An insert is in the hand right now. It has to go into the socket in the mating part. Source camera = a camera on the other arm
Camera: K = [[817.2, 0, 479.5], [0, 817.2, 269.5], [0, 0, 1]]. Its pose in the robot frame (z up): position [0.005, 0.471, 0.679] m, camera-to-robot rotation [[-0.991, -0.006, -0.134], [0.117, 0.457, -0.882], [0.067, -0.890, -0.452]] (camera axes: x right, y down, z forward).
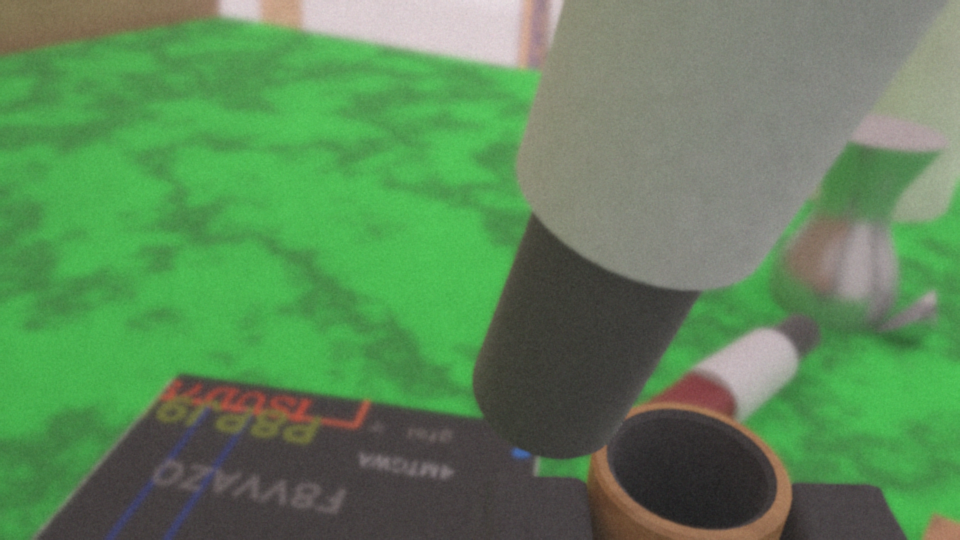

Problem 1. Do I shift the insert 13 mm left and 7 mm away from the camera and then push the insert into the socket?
No. That move goes the wrong way. Tilt the insert's rear end 13.4° left and 9.0° away from the camera, pivoting on its tip. Move the insert 13 mm right and 7 mm away from the camera. Then push it straight in.
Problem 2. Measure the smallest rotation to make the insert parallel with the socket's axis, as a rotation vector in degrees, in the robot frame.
[13, 9, -1]
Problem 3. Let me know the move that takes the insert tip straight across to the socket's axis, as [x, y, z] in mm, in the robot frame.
[-14.6, -1.1, 0.3]
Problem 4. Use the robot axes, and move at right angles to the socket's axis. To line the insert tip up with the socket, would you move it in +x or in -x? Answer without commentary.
-x
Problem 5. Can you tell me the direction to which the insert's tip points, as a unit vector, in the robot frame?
[0.14, -0.29, -0.95]
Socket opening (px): (690, 464)
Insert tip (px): (545, 396)
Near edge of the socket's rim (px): (685, 520)
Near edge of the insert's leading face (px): (525, 452)
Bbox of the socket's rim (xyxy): [613, 413, 770, 523]
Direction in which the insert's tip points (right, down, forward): [-0.24, 0.71, 0.67]
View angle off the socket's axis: 48.5°
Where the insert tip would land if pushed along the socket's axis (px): (534, 479)
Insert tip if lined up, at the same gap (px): (711, 382)
